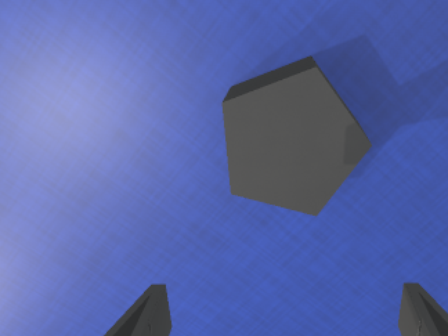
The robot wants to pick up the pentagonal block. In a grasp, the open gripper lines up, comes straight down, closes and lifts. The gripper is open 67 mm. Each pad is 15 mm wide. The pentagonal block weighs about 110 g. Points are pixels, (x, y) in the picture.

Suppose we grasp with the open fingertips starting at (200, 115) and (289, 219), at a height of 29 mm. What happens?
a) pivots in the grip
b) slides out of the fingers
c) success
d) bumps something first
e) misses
b
